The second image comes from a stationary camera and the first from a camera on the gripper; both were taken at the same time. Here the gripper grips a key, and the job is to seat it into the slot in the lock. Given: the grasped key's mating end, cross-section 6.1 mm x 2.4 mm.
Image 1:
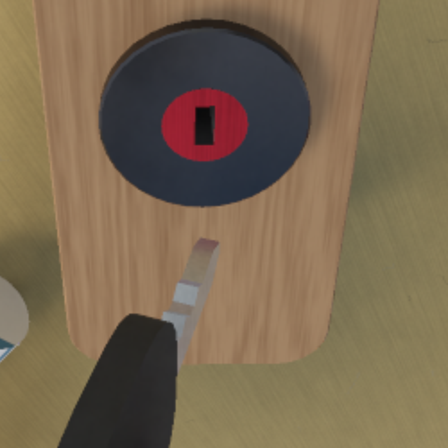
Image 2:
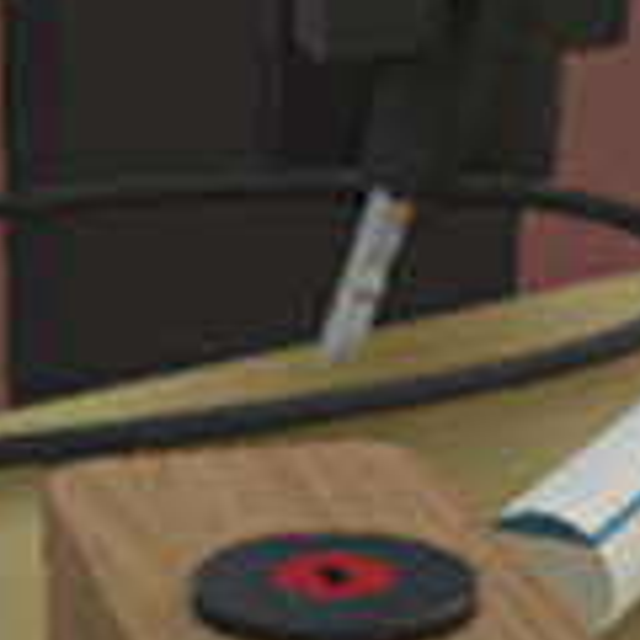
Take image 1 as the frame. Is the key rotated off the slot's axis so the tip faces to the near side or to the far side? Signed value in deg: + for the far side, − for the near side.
2.5

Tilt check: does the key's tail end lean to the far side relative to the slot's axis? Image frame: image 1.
no

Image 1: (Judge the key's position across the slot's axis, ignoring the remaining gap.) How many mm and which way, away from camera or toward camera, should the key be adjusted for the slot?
3 mm toward the camera.

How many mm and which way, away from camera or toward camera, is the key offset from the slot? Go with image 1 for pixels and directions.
3 mm away from the camera.

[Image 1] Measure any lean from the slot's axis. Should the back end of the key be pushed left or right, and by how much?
Right, 18.1°

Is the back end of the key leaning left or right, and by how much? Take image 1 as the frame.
Left, 18.1°

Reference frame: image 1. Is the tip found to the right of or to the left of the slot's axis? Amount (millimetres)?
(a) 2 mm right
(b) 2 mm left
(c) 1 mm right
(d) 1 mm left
d

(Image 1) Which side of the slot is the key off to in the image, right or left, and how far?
Left, 1 mm
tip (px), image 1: (209, 245)
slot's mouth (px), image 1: (204, 125)
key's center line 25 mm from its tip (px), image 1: (138, 420)
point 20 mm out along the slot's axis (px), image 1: (213, 217)
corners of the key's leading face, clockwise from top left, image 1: (200, 237), (219, 241), (219, 253), (199, 249)
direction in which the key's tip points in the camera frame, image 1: [0.31, -0.49, 0.82]
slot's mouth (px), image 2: (333, 575)
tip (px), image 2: (334, 369)
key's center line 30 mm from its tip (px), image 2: (434, 85)
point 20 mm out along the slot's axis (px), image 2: (338, 391)
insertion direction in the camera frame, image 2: [0.06, 0.92, 0.39]
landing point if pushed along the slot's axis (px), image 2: (329, 565)
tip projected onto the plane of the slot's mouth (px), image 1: (201, 144)

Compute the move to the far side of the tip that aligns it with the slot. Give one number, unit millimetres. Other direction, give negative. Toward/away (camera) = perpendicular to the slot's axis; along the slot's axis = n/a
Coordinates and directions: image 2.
-3

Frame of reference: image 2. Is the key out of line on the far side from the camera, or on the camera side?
On the far side from the camera, 3 mm.

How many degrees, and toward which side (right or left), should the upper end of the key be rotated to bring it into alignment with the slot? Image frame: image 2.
17.8° to the left
